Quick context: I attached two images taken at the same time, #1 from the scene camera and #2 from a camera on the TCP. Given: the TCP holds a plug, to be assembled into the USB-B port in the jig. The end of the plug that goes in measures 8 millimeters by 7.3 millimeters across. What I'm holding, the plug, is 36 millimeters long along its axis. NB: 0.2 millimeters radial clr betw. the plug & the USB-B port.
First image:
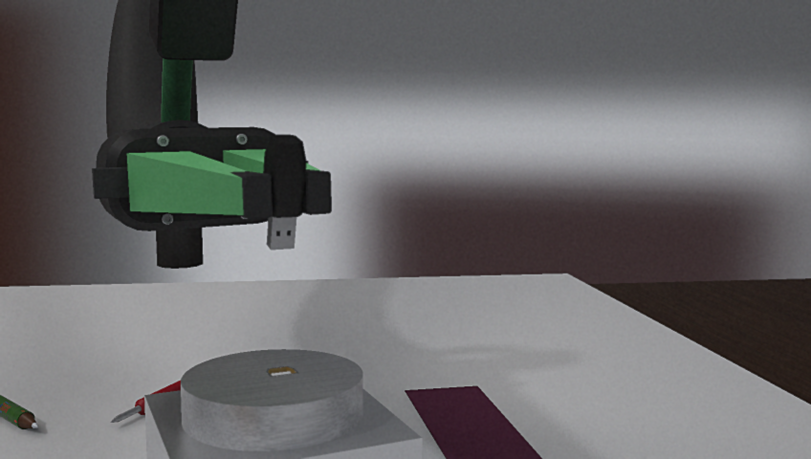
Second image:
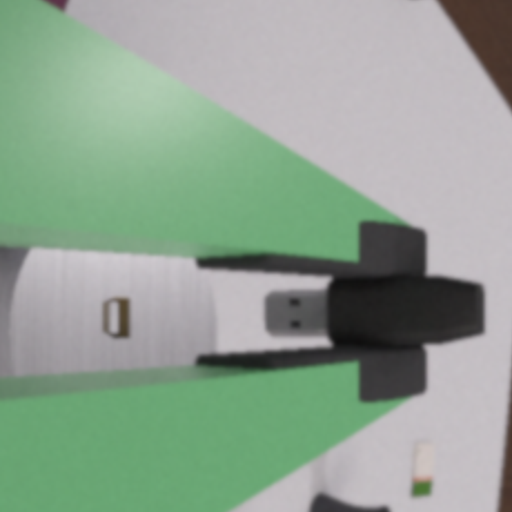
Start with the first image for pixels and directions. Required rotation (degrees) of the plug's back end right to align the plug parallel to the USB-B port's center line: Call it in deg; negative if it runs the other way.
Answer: -5
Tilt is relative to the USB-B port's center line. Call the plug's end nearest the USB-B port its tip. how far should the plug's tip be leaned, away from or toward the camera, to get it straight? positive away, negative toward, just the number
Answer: -13°
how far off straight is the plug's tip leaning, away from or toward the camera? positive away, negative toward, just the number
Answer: +13°
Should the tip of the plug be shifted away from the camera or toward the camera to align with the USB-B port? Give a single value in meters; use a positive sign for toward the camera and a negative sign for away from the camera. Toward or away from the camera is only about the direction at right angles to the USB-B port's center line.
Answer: 0.0007
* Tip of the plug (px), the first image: (279, 245)
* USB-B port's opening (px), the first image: (281, 371)
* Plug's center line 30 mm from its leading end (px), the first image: (285, 156)
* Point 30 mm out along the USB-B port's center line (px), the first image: (280, 282)
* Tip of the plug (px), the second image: (272, 314)
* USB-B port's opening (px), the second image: (116, 317)
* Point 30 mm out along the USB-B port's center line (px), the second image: (222, 315)
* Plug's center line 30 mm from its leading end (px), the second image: (445, 309)
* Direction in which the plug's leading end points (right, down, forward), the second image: [-0.97, 0.02, 0.24]
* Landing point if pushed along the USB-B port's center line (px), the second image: (113, 317)
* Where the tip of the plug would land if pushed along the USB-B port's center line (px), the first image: (280, 370)
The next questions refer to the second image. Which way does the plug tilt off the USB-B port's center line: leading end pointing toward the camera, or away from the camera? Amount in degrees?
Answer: Toward, 14 deg
